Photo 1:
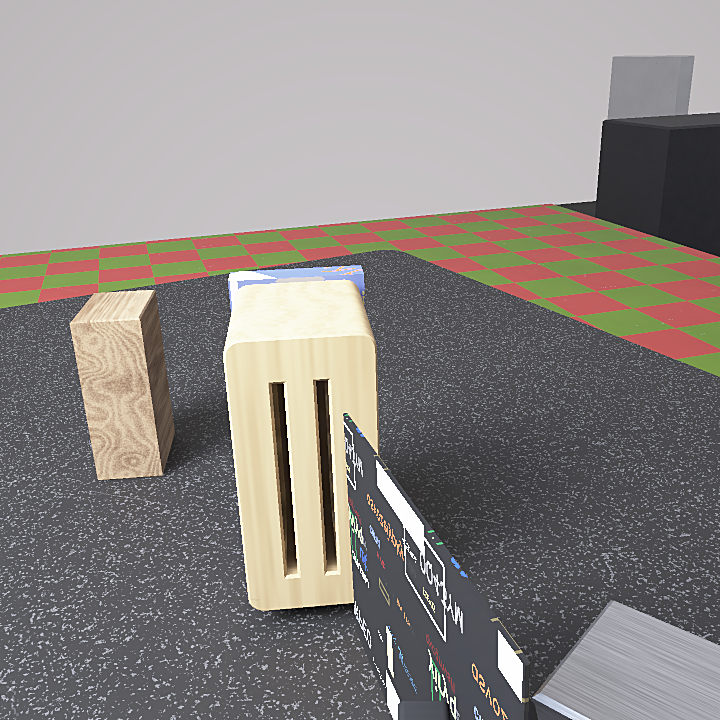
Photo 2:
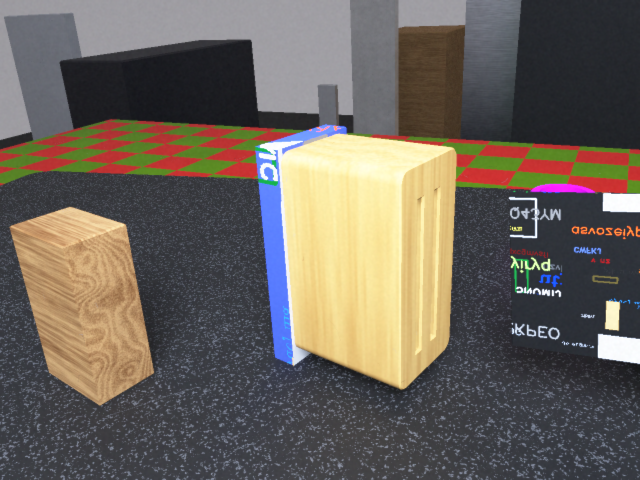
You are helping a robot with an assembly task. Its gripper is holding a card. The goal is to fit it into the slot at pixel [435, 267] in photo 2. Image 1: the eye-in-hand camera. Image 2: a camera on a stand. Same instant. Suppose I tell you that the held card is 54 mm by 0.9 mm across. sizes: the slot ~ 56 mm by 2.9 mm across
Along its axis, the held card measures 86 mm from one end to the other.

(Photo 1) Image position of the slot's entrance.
(327, 482)
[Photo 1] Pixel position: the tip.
(351, 525)
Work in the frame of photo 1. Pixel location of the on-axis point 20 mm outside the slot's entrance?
(332, 526)
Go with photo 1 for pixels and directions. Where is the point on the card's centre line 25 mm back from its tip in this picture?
(382, 584)
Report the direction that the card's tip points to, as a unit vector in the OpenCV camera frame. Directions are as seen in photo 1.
[-0.26, -0.26, 0.93]
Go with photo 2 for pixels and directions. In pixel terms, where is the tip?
(510, 271)
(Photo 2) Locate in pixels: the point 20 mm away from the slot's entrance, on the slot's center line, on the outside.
(490, 281)
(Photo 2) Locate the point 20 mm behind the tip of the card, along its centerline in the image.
(577, 277)
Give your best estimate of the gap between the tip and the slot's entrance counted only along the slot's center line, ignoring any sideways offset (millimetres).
25
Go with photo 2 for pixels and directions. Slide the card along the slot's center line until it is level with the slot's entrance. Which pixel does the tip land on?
(441, 254)
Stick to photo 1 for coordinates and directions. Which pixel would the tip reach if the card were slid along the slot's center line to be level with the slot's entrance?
(343, 470)
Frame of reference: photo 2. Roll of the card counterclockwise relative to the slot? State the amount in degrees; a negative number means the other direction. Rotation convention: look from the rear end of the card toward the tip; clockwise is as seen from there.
0.0
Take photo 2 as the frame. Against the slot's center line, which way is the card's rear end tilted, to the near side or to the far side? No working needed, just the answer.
Far side
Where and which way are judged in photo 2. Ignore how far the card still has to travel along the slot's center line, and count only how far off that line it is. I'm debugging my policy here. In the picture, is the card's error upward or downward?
Upward
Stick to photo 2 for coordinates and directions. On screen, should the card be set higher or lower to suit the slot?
lower
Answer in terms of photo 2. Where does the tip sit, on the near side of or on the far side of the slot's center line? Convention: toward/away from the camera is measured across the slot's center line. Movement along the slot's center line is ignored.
Far side
